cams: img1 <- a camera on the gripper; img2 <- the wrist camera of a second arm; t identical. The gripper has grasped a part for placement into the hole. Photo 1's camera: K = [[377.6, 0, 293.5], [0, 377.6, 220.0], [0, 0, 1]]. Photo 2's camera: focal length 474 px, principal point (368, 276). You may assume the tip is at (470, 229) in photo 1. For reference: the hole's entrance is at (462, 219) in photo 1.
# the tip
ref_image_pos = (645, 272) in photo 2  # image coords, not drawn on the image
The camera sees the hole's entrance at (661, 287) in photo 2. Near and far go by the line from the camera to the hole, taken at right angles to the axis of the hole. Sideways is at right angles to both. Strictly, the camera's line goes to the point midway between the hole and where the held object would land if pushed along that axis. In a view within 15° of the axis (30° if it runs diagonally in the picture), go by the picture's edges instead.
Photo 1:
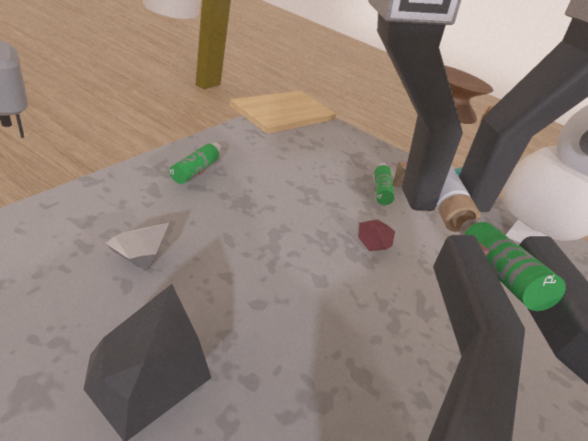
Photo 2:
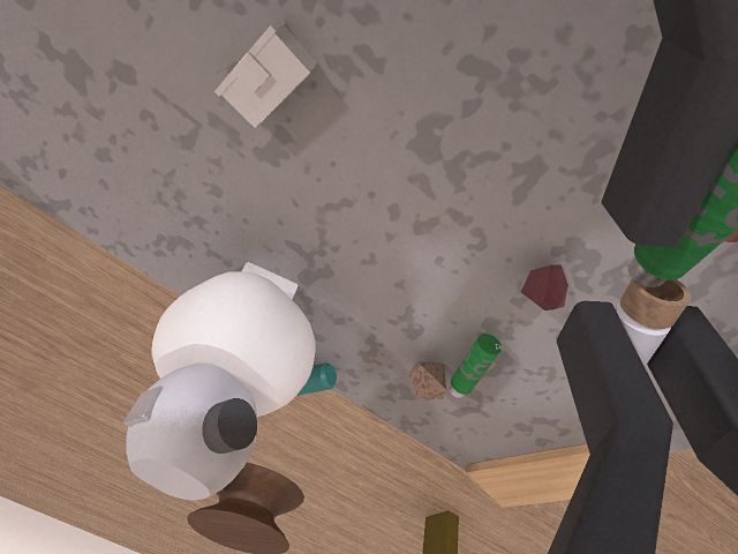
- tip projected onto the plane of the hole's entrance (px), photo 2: (641, 278)
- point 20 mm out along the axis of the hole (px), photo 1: (487, 265)
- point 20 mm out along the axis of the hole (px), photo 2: (711, 205)

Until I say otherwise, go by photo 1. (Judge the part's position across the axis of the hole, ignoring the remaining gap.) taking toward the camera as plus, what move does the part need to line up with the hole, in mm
+4.0 mm

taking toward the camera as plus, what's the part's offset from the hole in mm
-4.0 mm
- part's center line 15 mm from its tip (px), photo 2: (689, 229)

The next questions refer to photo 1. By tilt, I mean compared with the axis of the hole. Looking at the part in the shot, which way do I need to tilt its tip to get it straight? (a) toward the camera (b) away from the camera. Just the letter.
a
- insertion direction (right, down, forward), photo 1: [-0.04, -0.68, 0.73]
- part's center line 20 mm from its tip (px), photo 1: (504, 259)

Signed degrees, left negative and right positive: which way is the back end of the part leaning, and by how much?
+12°

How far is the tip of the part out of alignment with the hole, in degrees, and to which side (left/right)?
12 degrees, left

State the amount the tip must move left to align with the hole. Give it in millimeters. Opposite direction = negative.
0.8

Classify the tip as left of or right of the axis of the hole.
right
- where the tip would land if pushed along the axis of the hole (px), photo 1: (468, 225)
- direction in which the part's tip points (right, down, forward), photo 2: [-0.05, 0.52, 0.85]
